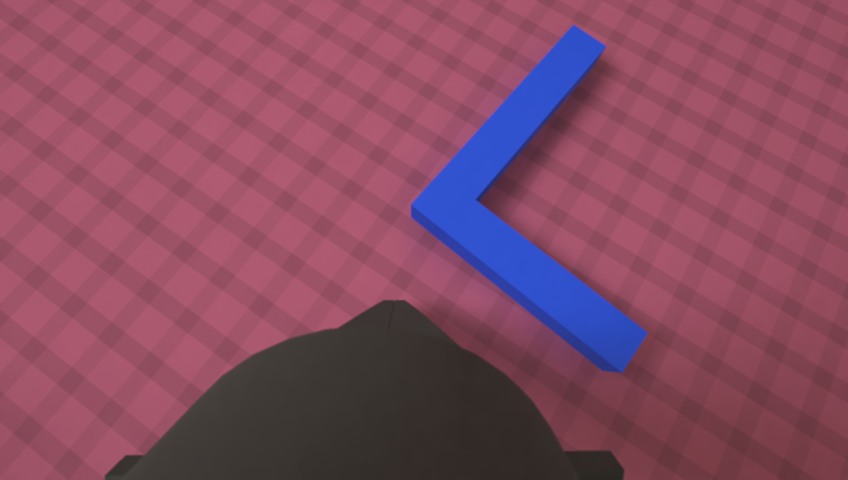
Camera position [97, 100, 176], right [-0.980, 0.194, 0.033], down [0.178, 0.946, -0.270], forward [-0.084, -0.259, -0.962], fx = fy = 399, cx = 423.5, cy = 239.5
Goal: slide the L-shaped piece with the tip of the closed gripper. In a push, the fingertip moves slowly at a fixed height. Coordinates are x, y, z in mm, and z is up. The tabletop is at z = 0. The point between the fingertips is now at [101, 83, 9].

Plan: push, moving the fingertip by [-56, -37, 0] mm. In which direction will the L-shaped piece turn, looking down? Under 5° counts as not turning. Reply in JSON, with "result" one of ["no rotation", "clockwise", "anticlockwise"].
{"result": "no rotation"}

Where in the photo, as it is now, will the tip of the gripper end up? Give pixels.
[501, 205]
